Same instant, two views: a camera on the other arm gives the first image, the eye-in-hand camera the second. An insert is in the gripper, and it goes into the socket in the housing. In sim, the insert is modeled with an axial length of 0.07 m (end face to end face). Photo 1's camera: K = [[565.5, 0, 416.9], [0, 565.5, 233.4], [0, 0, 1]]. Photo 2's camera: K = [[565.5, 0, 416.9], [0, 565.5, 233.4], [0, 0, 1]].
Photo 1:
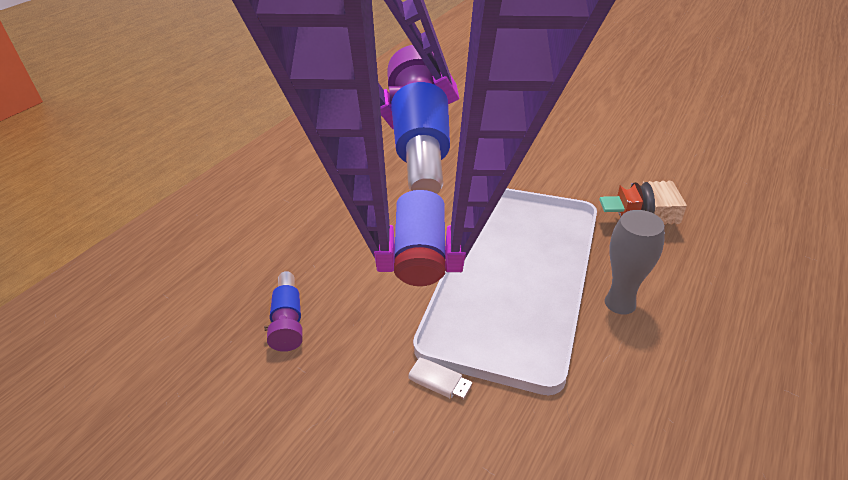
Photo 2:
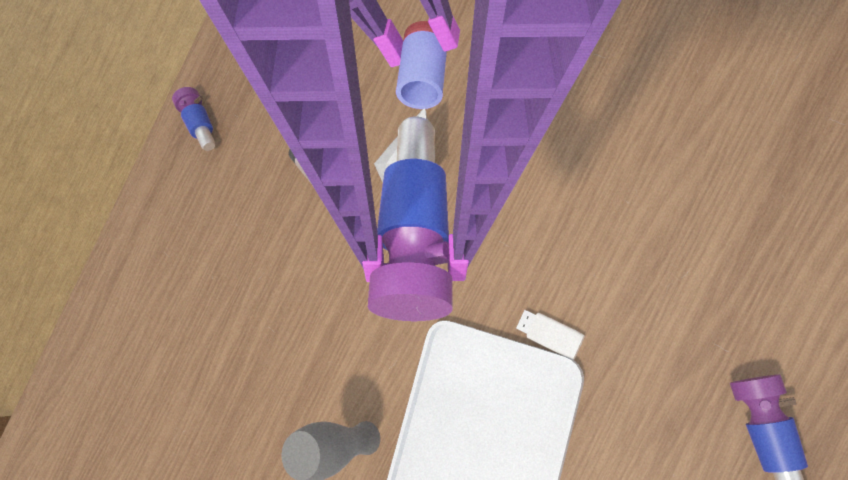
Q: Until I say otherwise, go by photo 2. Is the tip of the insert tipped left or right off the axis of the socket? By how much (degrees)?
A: left, 4°
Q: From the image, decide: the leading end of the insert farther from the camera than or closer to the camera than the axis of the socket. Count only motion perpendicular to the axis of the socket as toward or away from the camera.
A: farther
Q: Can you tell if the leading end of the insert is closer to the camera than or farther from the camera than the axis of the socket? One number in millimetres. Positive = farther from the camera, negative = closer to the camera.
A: +4.7
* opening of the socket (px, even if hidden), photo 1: (420, 205)
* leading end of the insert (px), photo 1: (426, 188)
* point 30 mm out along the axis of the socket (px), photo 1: (421, 143)
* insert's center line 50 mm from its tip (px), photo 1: (419, 99)
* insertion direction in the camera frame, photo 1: [-0.01, 0.83, -0.56]
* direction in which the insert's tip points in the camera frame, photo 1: [0.05, 0.81, -0.59]
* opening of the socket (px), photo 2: (419, 93)
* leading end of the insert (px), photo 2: (416, 126)
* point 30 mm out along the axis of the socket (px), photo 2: (411, 162)
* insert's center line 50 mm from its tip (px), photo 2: (412, 249)
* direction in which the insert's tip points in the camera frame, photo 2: [0.03, -0.90, 0.44]
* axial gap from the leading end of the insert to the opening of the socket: 11.2 mm
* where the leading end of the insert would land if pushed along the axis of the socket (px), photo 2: (419, 102)
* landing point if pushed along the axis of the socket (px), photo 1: (425, 212)
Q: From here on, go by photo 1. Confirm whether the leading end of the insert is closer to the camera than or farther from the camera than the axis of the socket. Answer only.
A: farther
